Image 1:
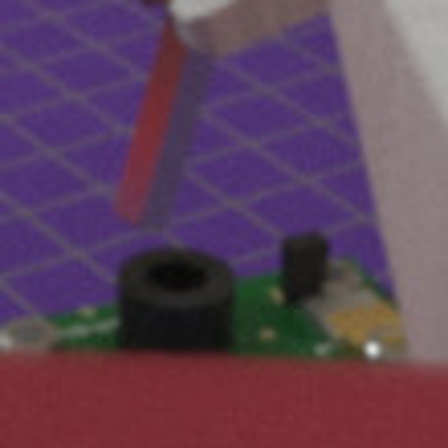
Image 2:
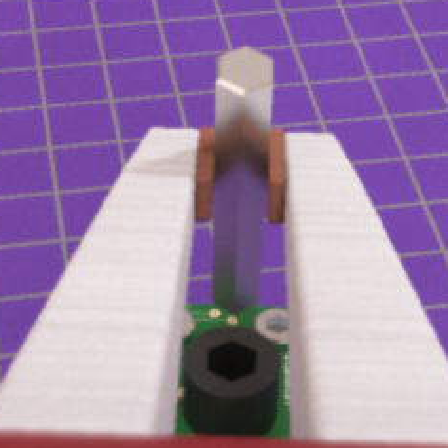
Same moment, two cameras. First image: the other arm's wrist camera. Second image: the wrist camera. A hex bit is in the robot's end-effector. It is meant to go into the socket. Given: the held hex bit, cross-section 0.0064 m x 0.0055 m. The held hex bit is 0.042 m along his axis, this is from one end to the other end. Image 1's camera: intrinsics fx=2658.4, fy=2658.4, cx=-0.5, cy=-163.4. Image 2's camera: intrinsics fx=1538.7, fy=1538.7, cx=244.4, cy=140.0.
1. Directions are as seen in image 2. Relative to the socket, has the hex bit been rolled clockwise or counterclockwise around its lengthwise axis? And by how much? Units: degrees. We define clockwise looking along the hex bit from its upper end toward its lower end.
0.0 degrees

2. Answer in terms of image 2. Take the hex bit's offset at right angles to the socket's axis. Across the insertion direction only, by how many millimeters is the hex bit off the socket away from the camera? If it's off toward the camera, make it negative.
+4.0 mm

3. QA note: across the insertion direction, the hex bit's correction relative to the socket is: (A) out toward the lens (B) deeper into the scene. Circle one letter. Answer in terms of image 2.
A

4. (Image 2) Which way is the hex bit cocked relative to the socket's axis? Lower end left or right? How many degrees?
Left, 0.4 degrees

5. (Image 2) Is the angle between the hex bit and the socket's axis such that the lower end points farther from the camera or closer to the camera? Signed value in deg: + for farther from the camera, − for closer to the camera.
14.5

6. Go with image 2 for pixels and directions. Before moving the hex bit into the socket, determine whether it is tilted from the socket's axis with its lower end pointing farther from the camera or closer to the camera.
Farther
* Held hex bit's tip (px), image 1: (140,217)
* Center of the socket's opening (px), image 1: (176,276)
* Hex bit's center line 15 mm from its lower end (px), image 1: (180,74)
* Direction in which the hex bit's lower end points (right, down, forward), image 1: [-0.24, 0.94, 0.25]
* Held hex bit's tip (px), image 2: (235,293)
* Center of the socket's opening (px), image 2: (231,360)
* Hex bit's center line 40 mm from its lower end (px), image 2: (244,78)
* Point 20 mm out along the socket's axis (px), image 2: (235,235)
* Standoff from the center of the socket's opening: 7.2 mm
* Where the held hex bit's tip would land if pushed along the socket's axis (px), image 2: (233,336)
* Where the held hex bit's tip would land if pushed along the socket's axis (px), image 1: (138,282)

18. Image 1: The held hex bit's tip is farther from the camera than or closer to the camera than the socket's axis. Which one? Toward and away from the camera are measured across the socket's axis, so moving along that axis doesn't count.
Closer

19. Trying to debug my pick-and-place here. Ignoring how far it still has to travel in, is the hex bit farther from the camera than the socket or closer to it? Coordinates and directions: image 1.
Closer
